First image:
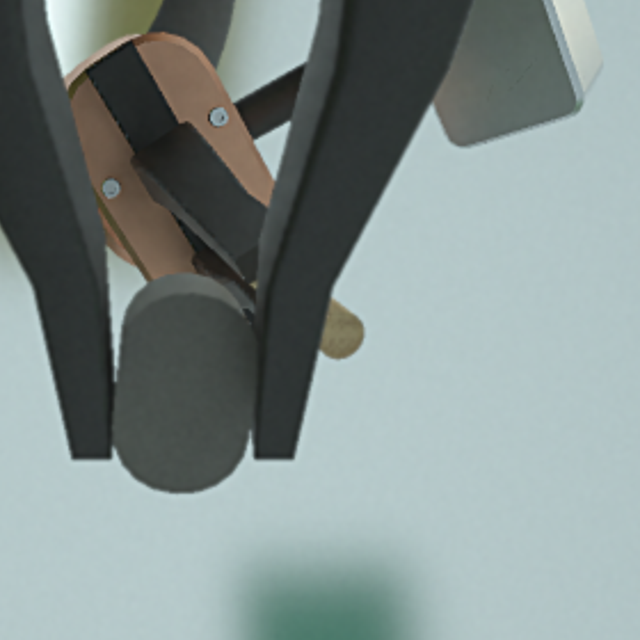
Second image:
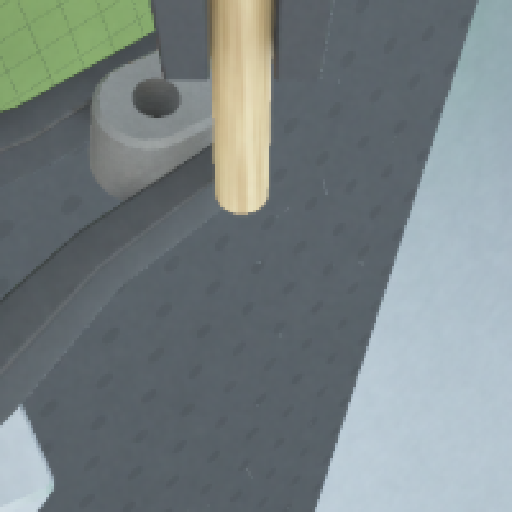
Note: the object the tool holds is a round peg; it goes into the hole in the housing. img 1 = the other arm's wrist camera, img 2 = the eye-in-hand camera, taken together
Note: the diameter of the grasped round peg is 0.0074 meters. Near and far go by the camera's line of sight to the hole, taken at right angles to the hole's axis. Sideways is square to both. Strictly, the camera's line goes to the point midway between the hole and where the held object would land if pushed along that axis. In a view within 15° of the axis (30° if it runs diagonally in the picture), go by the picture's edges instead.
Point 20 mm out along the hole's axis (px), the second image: (168, 10)
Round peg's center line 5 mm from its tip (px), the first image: (329, 326)
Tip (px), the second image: (241, 192)
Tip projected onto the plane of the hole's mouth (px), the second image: (235, 213)

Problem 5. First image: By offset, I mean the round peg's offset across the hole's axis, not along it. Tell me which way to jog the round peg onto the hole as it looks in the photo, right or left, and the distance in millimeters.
Left, 19.9 millimeters

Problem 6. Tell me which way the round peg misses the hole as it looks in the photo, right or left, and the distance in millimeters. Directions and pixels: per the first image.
Right, 19.9 millimeters
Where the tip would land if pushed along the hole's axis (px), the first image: (349, 345)

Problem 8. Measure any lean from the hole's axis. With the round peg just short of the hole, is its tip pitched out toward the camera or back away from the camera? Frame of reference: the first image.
Back away from the camera
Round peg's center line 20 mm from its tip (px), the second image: (241, 93)
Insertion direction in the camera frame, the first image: [0.05, 0.30, -0.95]
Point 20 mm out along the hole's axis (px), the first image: (178, 313)
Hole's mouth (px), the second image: (156, 97)
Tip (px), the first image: (341, 336)
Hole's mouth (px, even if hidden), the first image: (183, 342)
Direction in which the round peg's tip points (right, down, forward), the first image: [0.19, 0.38, -0.91]

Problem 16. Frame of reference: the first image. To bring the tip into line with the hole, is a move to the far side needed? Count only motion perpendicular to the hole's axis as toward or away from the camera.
No

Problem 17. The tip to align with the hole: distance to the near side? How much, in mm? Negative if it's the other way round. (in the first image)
12.6
